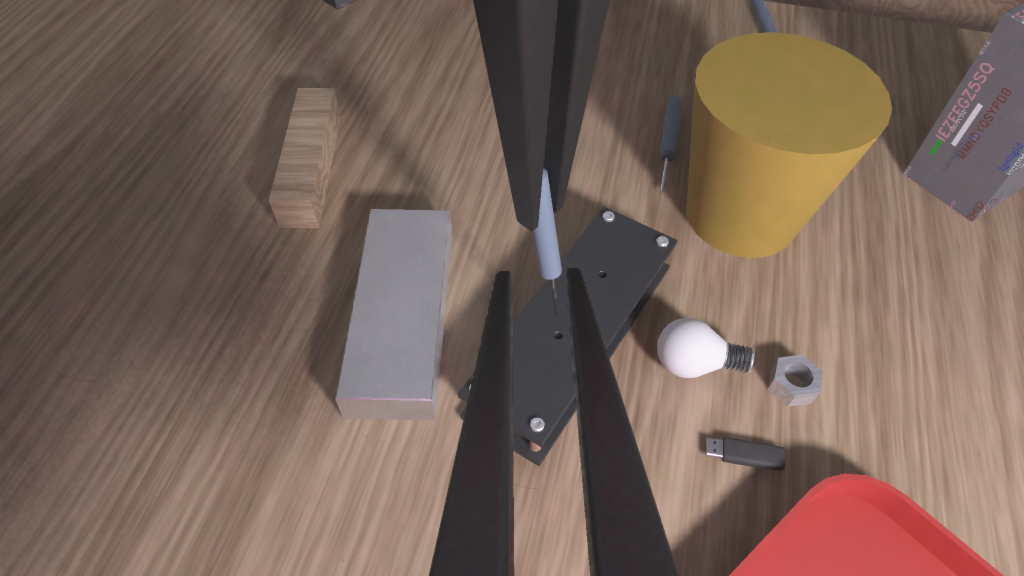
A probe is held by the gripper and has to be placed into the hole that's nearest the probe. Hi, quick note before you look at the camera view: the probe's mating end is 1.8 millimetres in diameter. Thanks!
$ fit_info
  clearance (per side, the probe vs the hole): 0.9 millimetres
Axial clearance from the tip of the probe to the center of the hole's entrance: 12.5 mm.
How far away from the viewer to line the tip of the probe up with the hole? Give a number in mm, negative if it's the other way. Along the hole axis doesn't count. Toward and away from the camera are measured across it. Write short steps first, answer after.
Bottom at [558, 317], hole at [558, 335]
Gap along the axis ≈ 12.5 mm
Pushed straight in, it lands at [556, 334]
Its miss has a component of 0.9 px away from the viewer
Scale that way ≈ 1.95 px/mm
Offset = 0.9 / 1.95 = 0.5 mm
=> -0.5

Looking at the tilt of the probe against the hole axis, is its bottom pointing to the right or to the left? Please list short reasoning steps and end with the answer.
Bottom at [558, 317]
50 mm back along its center line: [544, 233]
If it were straight, that would be at [566, 239]
The difference has a component of 23.0 px to the left
At about 2.78 px/mm, that's 23.0 / 2.78 = 8.3 mm
Its back end leans asin(8.3 / 50) = 10° that way, so its bottom points to the right
=> Right

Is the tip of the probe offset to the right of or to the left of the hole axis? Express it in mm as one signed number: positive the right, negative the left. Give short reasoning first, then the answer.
Bottom at [558, 317], hole at [558, 335]
Gap along the axis ≈ 12.5 mm
Pushed straight in, it lands at [556, 334]
Its miss has a component of 1.8 px to the left
Scale that way ≈ 2.33 px/mm
Offset = 1.8 / 2.33 = 0.8 mm
=> -0.8

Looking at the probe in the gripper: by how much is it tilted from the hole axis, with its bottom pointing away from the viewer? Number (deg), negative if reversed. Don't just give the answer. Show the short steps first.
If it were straight, the probe would be seen about 35° from end-on
It's seen about 38° from end-on
Its back end leans 38 - 35 = 3° away from the viewer, so its bottom points toward the viewer
=> -3

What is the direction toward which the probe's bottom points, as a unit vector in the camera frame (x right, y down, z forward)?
[0.15, 0.63, 0.76]
